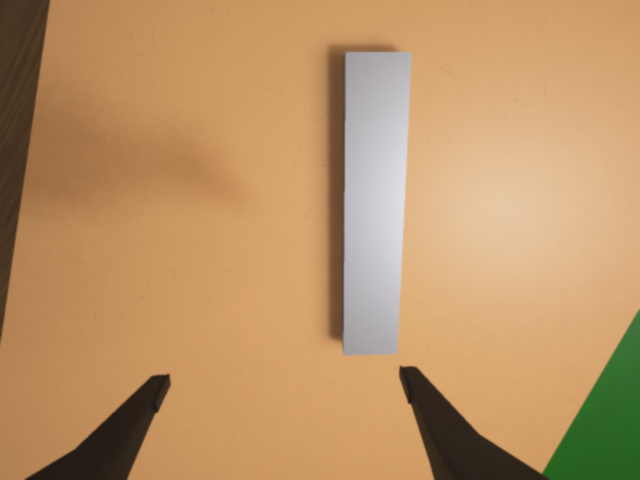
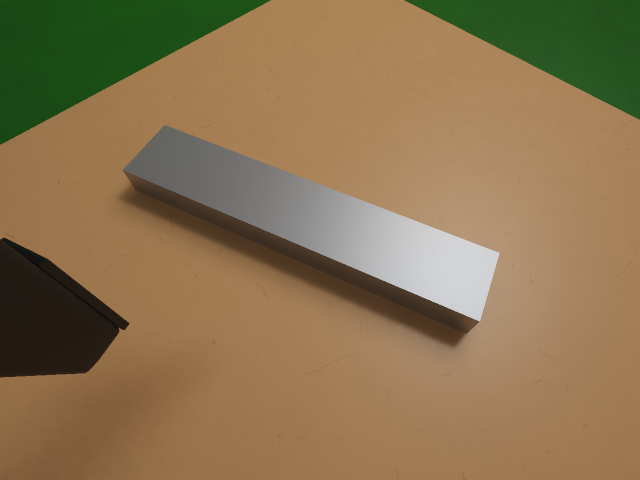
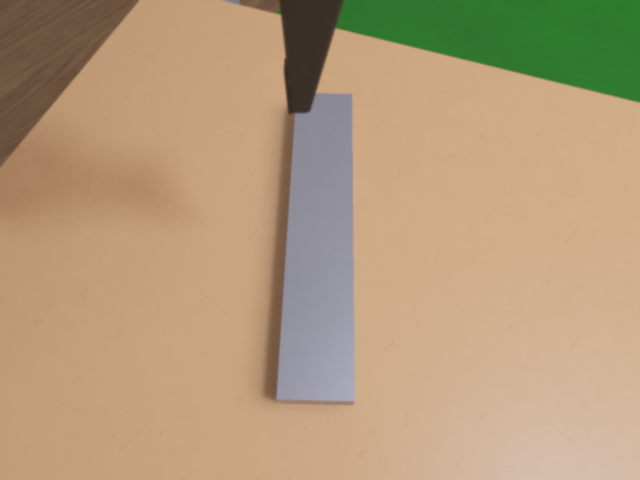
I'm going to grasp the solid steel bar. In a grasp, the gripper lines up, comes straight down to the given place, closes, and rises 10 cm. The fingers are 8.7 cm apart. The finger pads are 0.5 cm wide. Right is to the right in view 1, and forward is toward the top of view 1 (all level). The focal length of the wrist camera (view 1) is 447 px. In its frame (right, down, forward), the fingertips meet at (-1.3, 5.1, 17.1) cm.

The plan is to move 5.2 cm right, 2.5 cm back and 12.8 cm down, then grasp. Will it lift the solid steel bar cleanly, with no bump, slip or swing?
No.

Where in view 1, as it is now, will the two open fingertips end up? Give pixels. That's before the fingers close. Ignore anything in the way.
(306, 296) and (435, 292)

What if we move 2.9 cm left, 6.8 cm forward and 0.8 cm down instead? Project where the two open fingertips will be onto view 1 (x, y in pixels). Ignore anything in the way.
(71, 198) and (321, 192)

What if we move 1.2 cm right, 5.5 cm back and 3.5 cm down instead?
(227, 432) and (403, 425)

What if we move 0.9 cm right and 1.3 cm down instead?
(202, 359) and (415, 352)
